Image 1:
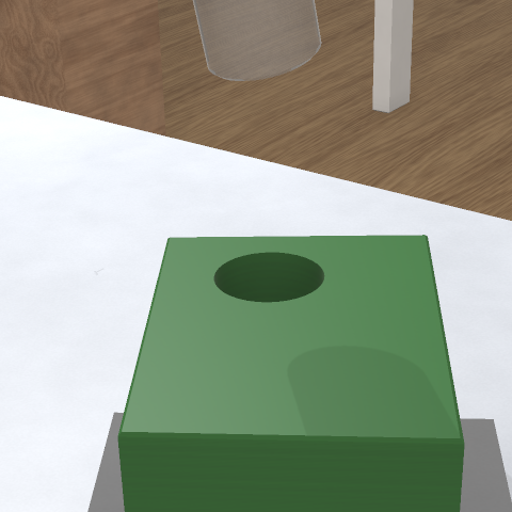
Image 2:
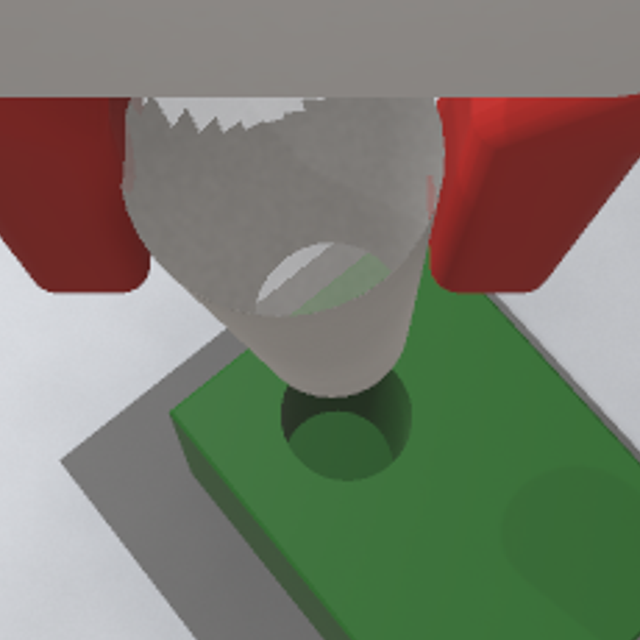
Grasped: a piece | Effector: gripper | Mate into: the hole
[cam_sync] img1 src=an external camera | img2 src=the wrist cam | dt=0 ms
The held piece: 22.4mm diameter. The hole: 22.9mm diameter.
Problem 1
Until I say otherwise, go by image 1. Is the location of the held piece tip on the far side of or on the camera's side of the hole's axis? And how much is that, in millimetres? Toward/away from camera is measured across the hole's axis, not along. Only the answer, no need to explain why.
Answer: Far side, 6 mm
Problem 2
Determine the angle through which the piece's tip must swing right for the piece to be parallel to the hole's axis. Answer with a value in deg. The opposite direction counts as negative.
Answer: -9
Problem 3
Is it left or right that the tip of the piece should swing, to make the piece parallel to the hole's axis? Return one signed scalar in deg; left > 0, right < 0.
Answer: 9
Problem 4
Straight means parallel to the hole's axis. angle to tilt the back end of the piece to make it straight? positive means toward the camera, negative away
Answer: -5°
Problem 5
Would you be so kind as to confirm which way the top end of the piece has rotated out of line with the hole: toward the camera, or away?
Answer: Toward
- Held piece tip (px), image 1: [264, 58]
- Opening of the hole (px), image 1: [268, 276]
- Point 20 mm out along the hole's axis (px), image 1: [267, 187]
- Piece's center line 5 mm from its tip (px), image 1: [260, 34]
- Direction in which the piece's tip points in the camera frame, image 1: [0.25, 0.82, 0.52]
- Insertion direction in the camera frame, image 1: [0.09, 0.88, 0.47]
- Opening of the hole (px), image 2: [346, 414]
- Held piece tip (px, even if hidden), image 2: [331, 320]
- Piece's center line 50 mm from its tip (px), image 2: [317, 273]
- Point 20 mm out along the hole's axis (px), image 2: [351, 388]
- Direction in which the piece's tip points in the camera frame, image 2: [0.05, 0.20, 0.98]
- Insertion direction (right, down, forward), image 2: [-0.01, 0.37, 0.93]
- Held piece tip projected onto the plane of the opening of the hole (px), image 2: [324, 390]
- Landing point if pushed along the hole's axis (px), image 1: [268, 264]
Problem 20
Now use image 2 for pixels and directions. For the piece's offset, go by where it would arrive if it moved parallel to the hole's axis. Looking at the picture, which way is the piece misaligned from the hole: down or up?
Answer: Up
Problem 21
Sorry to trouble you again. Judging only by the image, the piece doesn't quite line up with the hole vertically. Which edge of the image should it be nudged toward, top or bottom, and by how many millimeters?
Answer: Bottom, 4 mm
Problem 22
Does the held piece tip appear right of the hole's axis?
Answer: No
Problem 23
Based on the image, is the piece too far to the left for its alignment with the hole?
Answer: Yes
